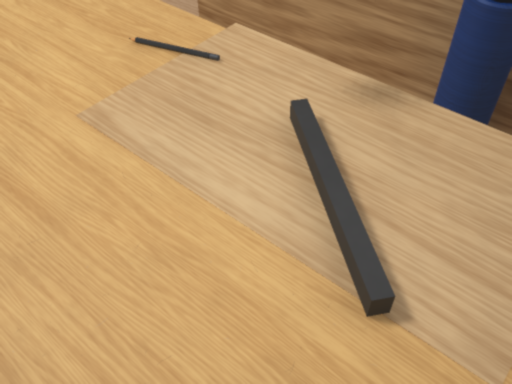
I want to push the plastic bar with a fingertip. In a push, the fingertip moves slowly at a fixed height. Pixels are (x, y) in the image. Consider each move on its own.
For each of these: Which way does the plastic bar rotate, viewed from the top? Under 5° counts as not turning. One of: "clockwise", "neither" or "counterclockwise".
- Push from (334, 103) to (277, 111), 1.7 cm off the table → counterclockwise
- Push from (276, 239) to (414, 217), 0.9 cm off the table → counterclockwise
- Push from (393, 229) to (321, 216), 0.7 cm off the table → clockwise
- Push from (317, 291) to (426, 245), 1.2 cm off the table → counterclockwise
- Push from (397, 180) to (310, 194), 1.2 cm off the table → clockwise
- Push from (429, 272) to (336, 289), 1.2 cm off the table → clockwise
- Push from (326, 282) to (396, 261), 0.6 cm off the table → counterclockwise
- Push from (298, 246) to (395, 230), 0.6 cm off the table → counterclockwise
